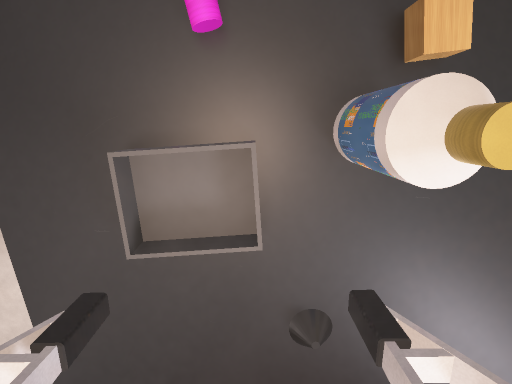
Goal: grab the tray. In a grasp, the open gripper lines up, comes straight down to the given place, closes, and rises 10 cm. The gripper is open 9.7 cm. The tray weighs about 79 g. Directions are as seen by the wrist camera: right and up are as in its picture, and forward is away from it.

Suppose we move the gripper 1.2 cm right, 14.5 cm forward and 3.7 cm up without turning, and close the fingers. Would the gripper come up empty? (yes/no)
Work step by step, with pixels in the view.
Open fingertips: (204, 201) and (310, 200)
Their height above the table: 1.9 cm
Way in: clear.
The fingers overlap it by 1.4 cm from their tips.
Width at the pads: 0.3 cm
Once gripped, the pads press on it head-on.
Weight: about 79 g
Center of mass: (193, 197), 6.0 cm horizontally from the middle of where it's gripped
The pads can hold that.
Answer: no
